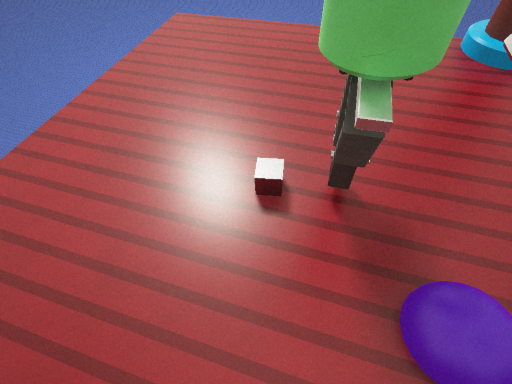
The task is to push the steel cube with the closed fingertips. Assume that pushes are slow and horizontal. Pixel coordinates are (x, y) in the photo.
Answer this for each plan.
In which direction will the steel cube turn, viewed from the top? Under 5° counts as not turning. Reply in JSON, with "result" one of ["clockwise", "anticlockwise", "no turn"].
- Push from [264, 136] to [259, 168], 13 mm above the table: {"result": "anticlockwise"}
